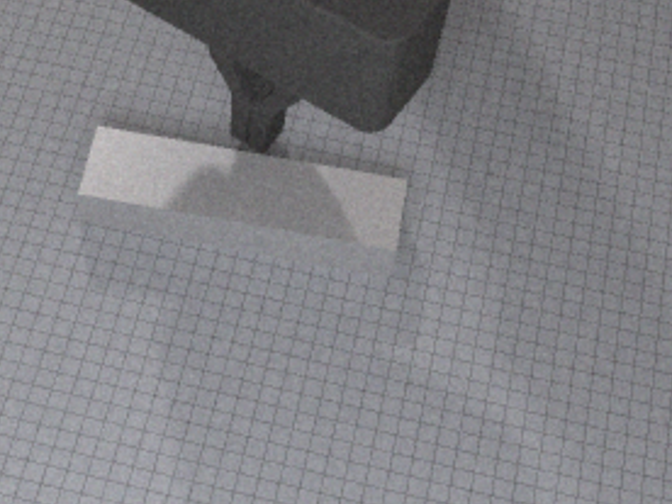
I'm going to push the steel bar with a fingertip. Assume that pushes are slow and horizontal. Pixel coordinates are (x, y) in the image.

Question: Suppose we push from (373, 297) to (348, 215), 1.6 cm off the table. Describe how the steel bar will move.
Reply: It slides, and turns counterclockwise by about 20° (seen from above).
